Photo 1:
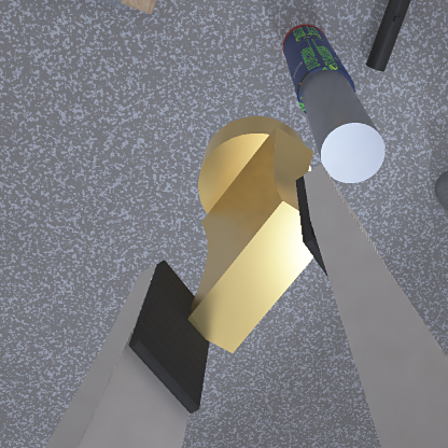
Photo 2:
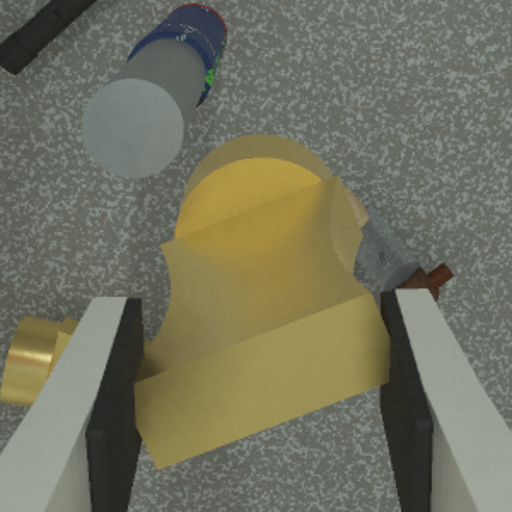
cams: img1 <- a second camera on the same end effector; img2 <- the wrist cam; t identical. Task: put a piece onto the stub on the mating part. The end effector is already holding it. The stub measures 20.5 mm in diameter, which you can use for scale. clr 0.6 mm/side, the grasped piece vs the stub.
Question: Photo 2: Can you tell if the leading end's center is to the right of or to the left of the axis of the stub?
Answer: right
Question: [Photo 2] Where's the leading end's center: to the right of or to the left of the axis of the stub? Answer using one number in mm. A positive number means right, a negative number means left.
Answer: 29
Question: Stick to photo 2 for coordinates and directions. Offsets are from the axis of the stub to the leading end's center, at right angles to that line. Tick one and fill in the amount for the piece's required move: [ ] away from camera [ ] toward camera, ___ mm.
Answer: Toward camera, 7 mm
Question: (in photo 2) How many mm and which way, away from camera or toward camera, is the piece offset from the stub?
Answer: 7 mm away from the camera.
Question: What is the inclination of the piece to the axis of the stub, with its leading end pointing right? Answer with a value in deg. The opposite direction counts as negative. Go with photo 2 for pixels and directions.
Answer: -1
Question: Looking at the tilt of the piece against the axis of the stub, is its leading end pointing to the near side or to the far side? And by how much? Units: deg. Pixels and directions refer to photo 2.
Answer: 2 degrees to the near side
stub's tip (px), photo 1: (353, 153)
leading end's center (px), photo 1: (257, 166)
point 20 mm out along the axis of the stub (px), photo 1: (365, 180)
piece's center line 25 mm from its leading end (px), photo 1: (257, 202)
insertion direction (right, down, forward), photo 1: [-0.17, -0.38, 0.91]
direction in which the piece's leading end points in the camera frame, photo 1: [-0.15, -0.35, 0.92]
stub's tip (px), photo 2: (132, 128)
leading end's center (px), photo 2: (261, 209)
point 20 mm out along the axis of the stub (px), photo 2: (115, 154)
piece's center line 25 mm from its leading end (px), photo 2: (261, 263)
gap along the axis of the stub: 6 mm
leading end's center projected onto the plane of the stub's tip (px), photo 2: (261, 200)
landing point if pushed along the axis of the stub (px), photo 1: (256, 157)
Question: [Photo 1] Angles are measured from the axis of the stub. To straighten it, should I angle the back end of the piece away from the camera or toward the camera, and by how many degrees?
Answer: Away from the camera, 2 degrees
